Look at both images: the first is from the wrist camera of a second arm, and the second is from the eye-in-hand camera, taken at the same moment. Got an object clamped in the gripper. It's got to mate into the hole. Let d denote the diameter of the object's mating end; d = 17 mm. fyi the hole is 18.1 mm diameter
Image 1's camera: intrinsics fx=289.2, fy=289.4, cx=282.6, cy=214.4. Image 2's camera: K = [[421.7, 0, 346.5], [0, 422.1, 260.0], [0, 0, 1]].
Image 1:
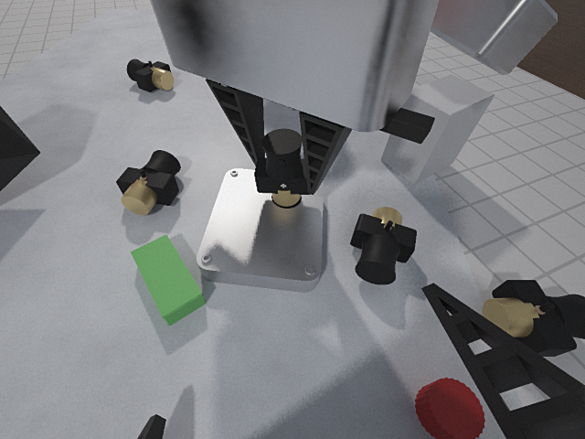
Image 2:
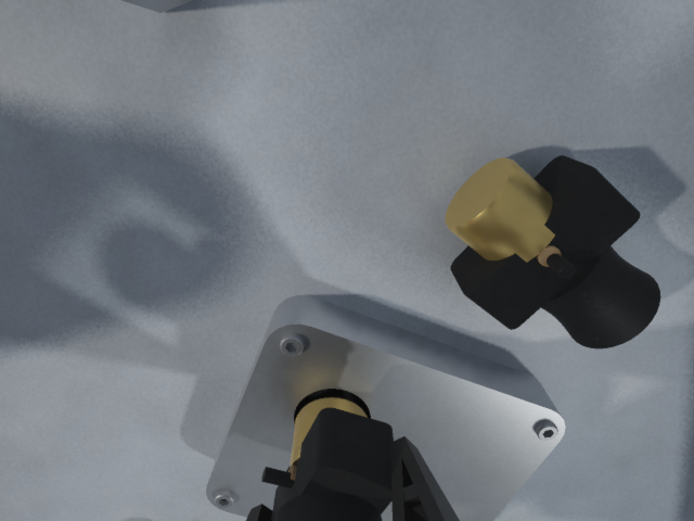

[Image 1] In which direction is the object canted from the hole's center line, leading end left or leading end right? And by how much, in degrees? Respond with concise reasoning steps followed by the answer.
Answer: Leading end at [286, 196]
30 mm back along its center line: [283, 157]
If it were straight, that would be at [289, 156]
The difference has a component of 5.5 px left
At about 1.93 px/mm, that's 5.5 / 1.93 = 2.8 mm
Its rear end leans asin(2.8 / 30) = 5° that way, so its leading end points right
Final answer: right, 5°
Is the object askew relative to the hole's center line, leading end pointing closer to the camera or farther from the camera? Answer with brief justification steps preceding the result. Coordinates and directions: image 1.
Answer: If it were straight, the object would be seen about 44° from end-on
It's seen about 42° from end-on
Its rear end leans 44 - 42 = 2° closer to the camera, so its leading end points farther from the camera
Final answer: farther
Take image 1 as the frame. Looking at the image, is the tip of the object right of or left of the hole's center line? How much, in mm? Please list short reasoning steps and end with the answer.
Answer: Leading end at [286, 196], hole at [286, 197]
Gap along the axis ≈ 0.9 mm
Pushed straight in, it lands at [286, 197]
Its miss has a component of 0.0 px left
Scale that way ≈ 1.67 px/mm
Offset = 0.0 / 1.67 = 0.0 mm
Final answer: 0.0 mm
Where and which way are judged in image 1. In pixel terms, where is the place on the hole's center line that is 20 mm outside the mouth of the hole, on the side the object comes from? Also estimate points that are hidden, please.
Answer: [288, 172]
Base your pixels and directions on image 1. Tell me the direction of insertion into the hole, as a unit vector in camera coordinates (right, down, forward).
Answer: [-0.03, 0.64, 0.77]
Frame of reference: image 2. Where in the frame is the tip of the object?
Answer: [332, 421]
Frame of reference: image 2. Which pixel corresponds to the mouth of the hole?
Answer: [332, 419]
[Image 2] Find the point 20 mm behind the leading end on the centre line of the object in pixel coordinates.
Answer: [329, 508]
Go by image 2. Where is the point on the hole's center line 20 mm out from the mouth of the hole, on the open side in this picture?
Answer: [329, 497]
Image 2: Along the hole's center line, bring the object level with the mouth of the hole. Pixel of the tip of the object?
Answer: [332, 419]
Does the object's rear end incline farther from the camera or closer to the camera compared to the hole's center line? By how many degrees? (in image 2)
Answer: farther, 6°
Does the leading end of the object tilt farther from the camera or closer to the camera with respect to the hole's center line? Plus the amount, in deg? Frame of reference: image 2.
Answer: closer, 6°
